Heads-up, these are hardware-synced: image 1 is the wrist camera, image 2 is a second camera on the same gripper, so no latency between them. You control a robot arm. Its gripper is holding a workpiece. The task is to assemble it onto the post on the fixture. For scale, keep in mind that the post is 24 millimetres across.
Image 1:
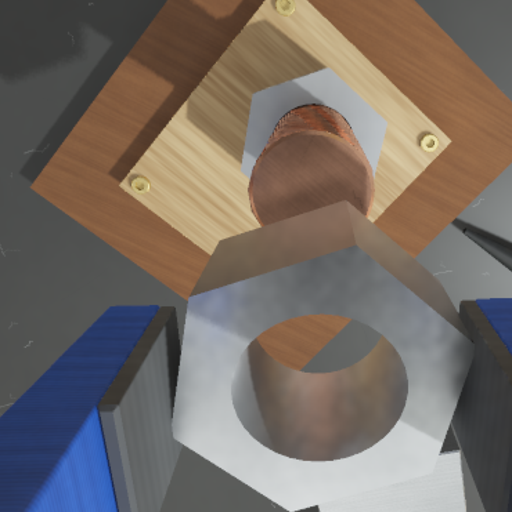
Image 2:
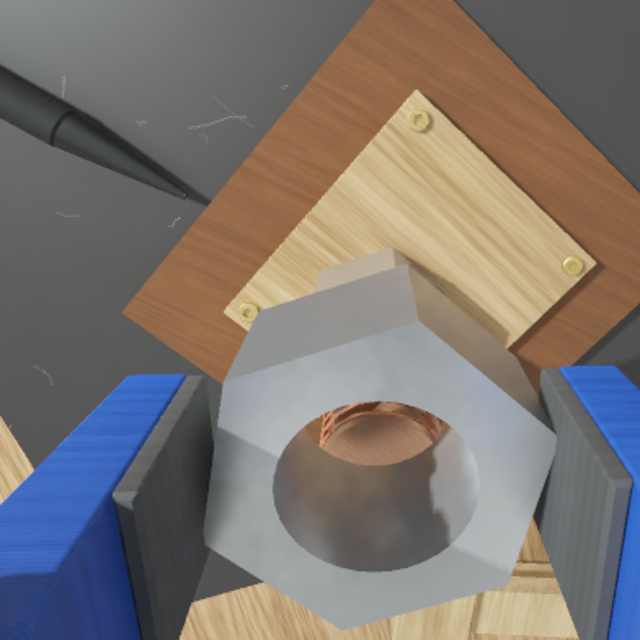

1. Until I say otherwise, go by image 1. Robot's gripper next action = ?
Move the workpiece 1 mm to the left and 20 mm nearer to the camera. Then slide it straight on.
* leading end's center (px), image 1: (319, 316)
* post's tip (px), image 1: (312, 193)
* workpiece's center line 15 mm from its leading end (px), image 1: (319, 367)
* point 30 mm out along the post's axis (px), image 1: (310, 258)
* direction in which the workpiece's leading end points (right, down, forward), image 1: [-0.03, -0.31, 0.95]
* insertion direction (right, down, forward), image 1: [-0.03, -0.31, 0.95]
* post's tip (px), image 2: (381, 471)
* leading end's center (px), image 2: (375, 398)
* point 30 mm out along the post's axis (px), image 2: (385, 626)
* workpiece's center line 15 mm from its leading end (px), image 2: (376, 462)
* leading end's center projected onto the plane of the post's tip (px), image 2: (374, 370)
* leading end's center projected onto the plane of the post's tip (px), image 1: (318, 293)
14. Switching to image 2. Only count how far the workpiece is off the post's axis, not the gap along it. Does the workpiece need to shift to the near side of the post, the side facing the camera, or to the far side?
far
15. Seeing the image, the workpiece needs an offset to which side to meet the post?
The right
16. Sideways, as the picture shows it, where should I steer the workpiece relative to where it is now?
Further right
